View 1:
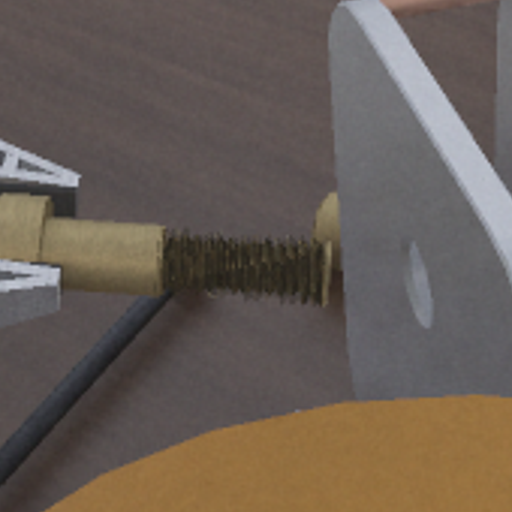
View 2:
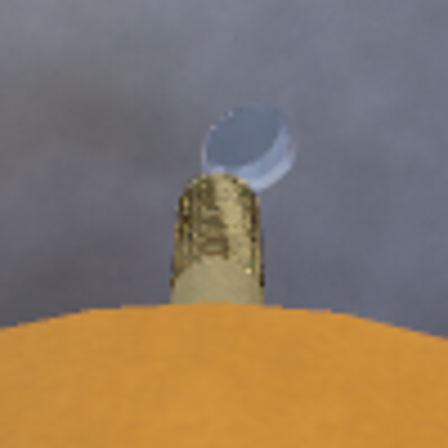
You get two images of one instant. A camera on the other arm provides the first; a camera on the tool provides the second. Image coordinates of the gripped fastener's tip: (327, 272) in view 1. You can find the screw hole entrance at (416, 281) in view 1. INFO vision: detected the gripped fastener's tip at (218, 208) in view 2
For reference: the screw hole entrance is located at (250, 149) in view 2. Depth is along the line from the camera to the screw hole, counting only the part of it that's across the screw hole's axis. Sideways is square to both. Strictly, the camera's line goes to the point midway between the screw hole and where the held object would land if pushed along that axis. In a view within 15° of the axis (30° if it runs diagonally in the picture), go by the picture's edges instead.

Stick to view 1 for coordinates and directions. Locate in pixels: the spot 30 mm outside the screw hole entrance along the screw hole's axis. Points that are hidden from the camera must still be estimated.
(200, 335)

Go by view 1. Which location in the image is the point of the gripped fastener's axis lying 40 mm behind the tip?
(37, 252)

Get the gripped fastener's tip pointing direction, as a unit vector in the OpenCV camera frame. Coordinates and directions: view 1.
[0.99, 0.07, 0.15]

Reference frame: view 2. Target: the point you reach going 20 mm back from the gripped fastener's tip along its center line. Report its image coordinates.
(217, 287)

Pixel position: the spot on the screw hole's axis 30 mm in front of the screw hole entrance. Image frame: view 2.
(330, 289)

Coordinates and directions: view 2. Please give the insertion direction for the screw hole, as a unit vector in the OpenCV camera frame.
[-0.25, -0.55, 0.80]

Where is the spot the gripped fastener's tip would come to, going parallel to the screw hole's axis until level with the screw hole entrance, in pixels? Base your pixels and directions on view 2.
(196, 163)

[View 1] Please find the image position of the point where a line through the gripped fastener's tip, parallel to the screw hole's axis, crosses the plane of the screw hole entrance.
(399, 255)

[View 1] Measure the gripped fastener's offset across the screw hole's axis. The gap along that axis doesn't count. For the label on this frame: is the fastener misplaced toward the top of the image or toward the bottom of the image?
Top

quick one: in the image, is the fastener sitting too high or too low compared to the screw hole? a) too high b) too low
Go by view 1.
a

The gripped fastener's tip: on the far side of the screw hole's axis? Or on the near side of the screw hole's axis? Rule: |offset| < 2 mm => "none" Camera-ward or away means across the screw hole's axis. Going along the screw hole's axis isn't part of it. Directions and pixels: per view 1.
Far side

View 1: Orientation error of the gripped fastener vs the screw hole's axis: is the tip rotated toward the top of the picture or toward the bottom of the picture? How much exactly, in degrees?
Down, 18 degrees

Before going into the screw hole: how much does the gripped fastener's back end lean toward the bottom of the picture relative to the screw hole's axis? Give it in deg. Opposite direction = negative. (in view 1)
-18

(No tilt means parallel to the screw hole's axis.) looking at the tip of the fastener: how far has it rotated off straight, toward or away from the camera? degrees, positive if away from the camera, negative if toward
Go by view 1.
-6°

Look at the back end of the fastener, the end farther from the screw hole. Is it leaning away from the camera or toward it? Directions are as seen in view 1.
Away

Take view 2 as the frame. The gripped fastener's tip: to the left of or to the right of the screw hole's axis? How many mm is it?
Left, 6.9 mm

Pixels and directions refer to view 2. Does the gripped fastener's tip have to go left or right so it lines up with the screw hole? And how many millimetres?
Right, 6.9 mm

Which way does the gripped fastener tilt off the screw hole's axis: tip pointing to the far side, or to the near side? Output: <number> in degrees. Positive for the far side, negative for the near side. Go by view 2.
16

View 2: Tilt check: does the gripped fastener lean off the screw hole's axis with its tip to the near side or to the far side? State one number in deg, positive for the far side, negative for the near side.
16
